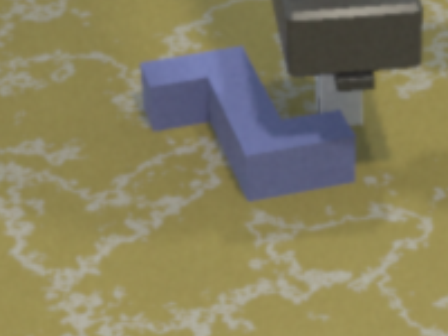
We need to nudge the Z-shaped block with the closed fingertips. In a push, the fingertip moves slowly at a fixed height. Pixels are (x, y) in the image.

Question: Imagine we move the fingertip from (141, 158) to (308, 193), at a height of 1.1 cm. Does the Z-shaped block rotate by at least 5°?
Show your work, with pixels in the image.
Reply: In the image, it goes mostly right.
The center of mass is at (244, 120).
The push's line passes below the center of mass.
Pushing right, below the center of mass, turns it counterclockwise.
Answer: Yes
